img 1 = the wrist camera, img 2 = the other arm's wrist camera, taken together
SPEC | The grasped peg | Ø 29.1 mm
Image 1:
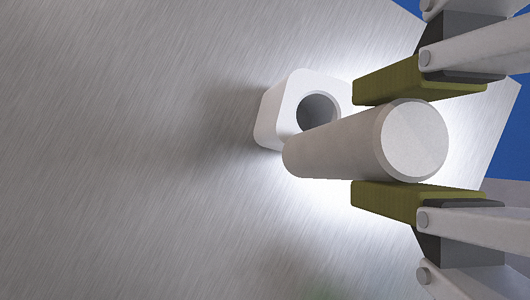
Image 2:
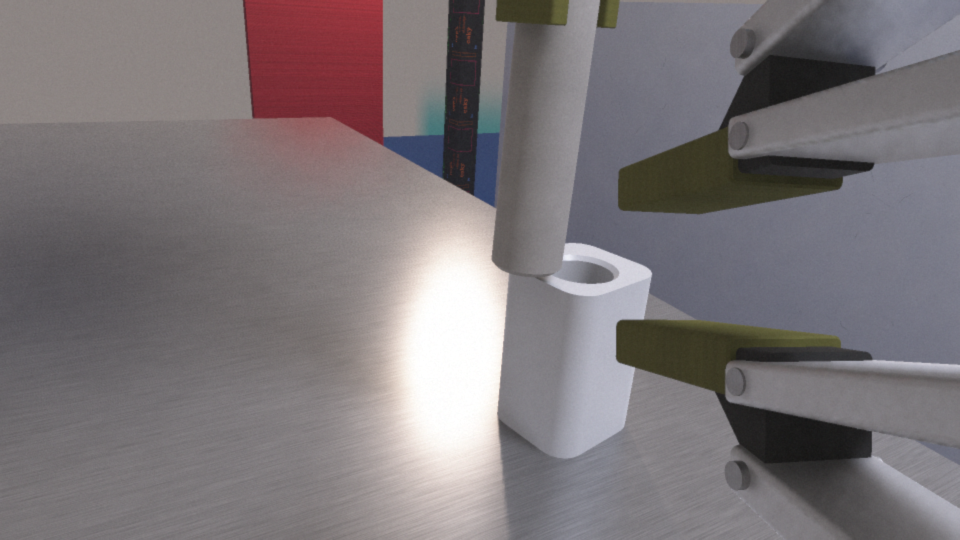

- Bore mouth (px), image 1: (318, 115)
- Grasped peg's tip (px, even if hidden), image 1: (302, 155)
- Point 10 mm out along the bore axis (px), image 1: (323, 113)
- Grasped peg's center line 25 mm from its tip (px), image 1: (316, 153)
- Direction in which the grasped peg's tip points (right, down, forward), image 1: [-0.22, 0.06, 0.97]
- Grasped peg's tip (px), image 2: (525, 266)
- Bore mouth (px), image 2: (580, 268)
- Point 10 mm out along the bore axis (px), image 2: (583, 247)
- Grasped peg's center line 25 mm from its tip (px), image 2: (533, 207)
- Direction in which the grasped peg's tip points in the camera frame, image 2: [-0.09, 0.94, 0.34]
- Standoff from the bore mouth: 5.4 mm
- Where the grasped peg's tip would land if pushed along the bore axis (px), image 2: (524, 278)
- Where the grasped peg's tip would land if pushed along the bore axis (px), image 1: (300, 155)

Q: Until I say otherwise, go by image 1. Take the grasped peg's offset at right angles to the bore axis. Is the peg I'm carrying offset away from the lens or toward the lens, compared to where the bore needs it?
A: It's offset toward the lens.

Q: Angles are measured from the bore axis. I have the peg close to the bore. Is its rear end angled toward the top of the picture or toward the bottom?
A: Top

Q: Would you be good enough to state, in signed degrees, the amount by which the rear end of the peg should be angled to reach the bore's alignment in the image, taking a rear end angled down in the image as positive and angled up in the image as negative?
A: +3°
